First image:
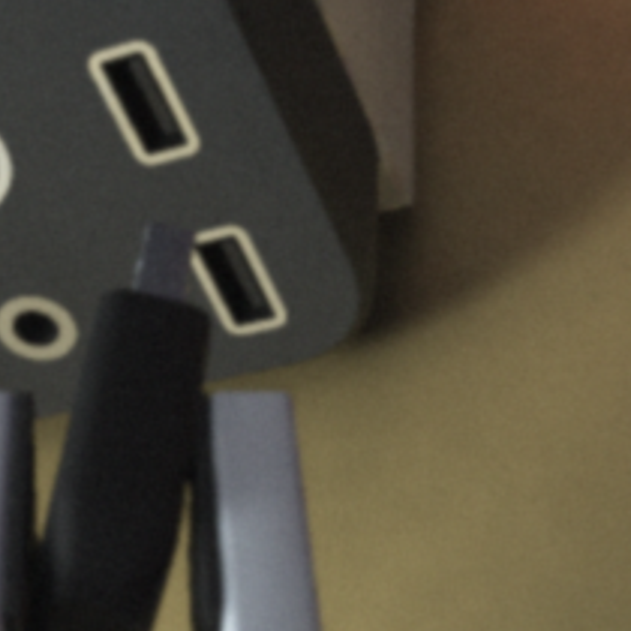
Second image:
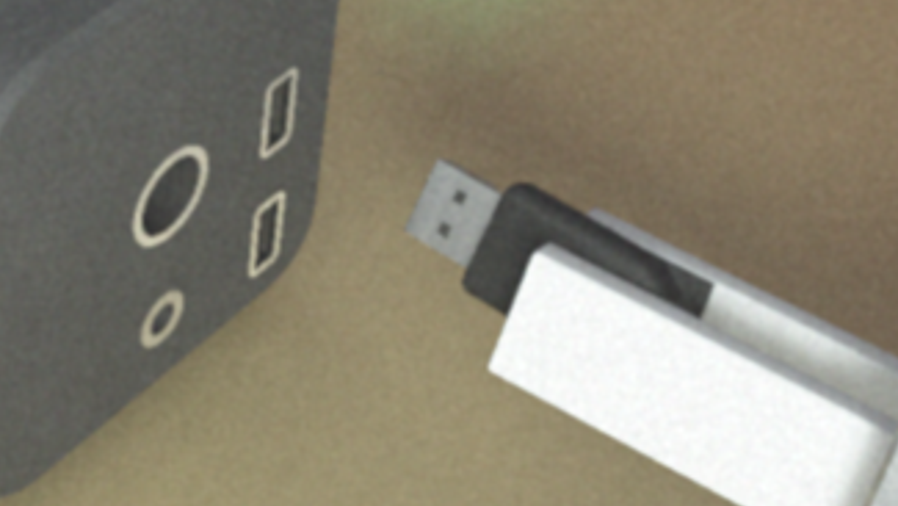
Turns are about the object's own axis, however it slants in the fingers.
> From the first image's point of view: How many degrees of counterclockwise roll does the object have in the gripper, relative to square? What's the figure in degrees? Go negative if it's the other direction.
-9.9
